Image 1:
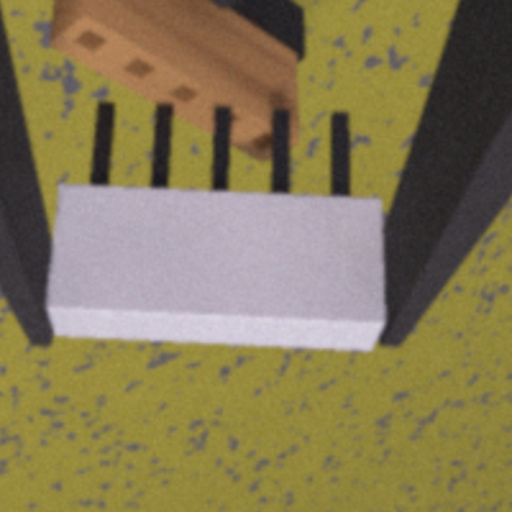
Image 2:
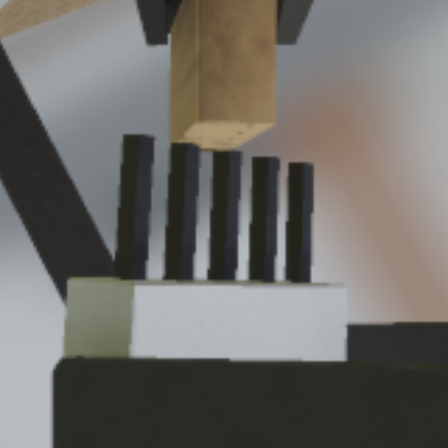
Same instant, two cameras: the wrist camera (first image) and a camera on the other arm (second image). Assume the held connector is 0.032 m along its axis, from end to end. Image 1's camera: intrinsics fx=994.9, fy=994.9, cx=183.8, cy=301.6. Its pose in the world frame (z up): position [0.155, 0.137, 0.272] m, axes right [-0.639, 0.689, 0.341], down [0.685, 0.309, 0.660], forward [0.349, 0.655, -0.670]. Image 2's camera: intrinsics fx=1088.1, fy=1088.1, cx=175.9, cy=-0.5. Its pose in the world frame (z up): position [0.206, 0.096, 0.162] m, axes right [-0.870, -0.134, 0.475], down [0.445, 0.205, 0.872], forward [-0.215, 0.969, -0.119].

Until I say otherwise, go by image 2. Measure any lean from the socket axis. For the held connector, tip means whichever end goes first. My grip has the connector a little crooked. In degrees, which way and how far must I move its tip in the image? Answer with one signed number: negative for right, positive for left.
2°
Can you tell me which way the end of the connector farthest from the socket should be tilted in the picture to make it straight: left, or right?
Right
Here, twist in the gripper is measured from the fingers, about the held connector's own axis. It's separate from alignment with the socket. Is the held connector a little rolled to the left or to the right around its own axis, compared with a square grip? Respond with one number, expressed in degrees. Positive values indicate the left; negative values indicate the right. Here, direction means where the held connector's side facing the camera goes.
0
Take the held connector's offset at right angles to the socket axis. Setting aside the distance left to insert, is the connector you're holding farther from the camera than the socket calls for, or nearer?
Farther
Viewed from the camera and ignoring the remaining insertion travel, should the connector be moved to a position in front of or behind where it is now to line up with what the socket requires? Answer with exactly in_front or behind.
in_front
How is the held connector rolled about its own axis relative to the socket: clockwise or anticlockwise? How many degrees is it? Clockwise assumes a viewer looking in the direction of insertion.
Anticlockwise, 43°
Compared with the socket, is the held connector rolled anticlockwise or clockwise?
Anticlockwise
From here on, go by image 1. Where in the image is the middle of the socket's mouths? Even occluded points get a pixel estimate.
(183, 97)
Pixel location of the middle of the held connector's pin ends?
(222, 111)
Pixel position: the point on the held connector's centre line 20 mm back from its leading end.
(217, 242)
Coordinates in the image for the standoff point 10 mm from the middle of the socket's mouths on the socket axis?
(182, 159)
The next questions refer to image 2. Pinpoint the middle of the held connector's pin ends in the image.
(227, 150)
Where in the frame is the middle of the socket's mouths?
(214, 139)
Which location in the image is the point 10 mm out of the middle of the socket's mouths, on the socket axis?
(214, 230)
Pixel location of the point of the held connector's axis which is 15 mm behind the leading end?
(222, 282)
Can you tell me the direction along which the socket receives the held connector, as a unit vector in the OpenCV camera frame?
[0.01, -0.98, 0.21]
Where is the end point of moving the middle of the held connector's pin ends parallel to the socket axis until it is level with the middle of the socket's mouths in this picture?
(227, 143)
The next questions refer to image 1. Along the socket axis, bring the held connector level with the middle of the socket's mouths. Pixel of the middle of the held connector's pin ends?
(222, 106)
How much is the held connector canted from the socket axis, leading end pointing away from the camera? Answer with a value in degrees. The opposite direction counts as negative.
-2
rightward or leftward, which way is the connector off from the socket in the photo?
rightward
